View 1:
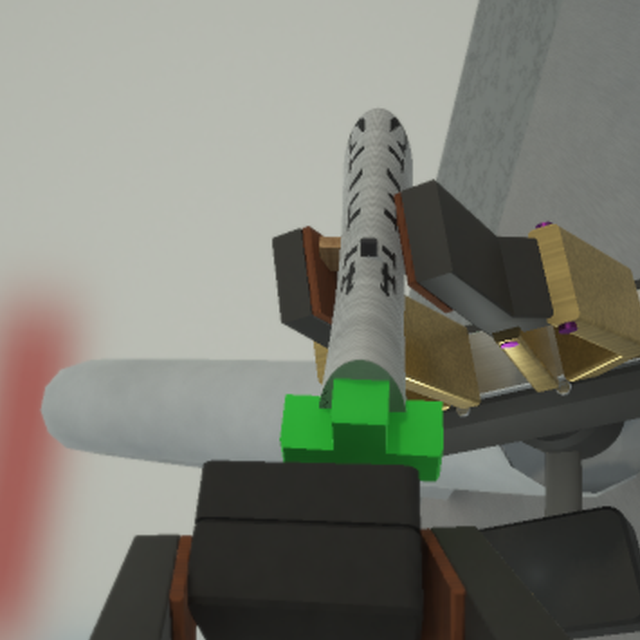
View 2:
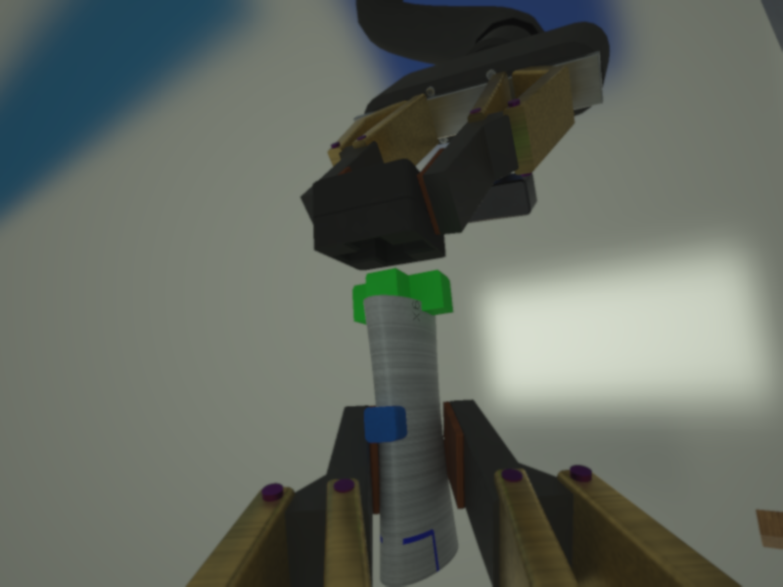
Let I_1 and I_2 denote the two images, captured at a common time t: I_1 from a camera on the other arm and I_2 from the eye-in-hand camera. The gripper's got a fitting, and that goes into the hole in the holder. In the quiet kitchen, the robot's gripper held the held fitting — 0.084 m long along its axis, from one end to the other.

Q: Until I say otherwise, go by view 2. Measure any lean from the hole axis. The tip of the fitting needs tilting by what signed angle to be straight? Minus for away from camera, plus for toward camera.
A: +2°
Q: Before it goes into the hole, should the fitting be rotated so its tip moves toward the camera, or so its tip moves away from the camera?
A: It should be rotated so its tip moves toward the camera.
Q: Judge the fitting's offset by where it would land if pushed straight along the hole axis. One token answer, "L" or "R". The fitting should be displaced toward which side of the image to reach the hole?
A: L
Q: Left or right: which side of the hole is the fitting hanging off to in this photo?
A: right
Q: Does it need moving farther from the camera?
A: Yes.
